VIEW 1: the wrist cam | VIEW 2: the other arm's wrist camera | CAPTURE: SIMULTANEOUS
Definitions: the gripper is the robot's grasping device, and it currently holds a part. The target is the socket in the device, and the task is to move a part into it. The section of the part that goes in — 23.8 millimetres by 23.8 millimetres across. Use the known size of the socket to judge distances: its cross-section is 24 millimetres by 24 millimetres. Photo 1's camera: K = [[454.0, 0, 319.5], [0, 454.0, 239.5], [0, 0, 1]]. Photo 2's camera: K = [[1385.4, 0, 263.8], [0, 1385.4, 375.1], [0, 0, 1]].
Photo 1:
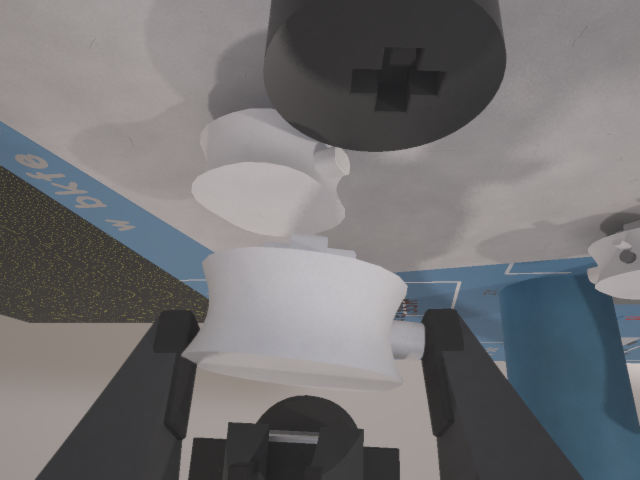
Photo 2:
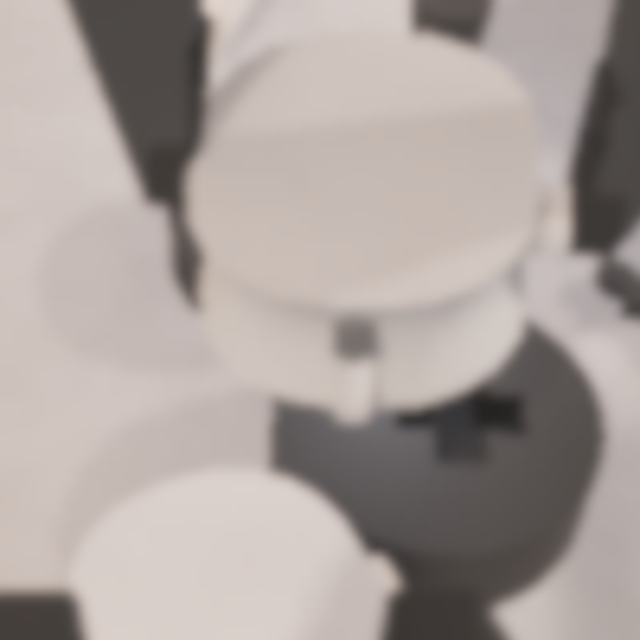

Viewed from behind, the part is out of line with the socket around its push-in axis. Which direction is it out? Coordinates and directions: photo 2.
Clockwise

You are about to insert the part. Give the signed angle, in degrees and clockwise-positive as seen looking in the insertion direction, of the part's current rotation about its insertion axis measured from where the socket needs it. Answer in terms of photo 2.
+2°

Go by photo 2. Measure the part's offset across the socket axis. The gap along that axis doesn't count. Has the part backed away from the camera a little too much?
No

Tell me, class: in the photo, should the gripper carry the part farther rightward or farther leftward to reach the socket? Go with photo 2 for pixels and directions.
It should carry it farther rightward.

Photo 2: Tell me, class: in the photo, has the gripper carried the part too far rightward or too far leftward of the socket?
It has carried it too far leftward.

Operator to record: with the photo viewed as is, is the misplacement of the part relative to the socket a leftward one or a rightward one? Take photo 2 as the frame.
Leftward

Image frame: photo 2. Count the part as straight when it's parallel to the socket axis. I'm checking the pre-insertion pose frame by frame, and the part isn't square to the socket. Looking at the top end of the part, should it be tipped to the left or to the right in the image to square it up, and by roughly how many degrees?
To the right, about 4°

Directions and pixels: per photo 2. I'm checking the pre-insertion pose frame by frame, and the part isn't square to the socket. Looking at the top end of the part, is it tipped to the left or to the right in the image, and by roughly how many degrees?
To the left, about 4°
